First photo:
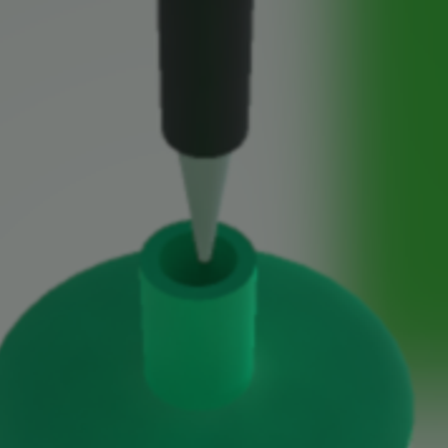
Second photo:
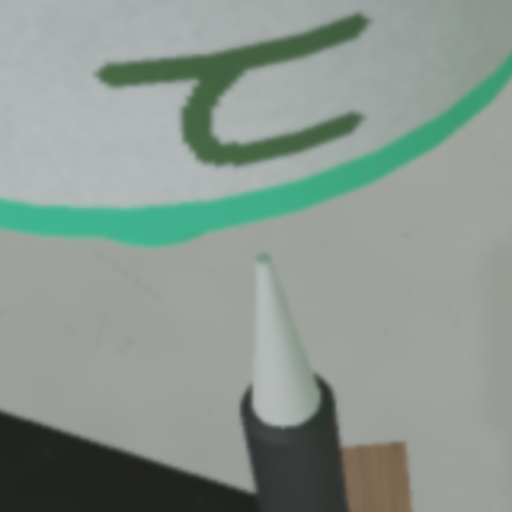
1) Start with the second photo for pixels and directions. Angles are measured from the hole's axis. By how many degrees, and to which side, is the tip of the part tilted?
6° to the left

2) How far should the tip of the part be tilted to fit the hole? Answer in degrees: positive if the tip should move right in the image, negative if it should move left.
+6°

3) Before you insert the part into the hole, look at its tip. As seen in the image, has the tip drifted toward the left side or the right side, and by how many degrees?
The left side, 6 degrees

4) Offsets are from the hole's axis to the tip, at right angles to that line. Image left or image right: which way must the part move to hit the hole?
Image left

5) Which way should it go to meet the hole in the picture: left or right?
Left

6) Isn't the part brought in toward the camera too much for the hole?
Yes
